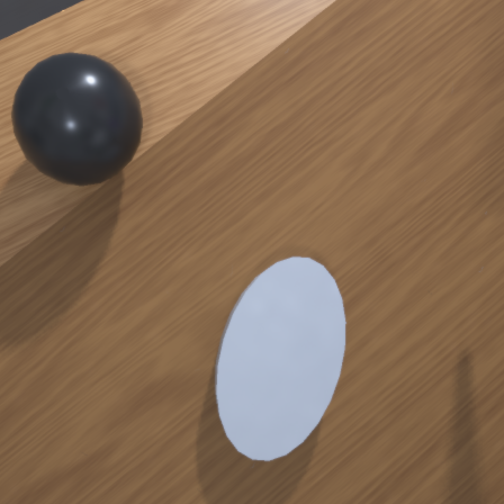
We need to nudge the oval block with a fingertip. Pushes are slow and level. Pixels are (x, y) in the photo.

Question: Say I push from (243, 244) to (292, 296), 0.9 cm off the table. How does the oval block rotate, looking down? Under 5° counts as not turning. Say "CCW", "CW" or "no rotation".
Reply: CW
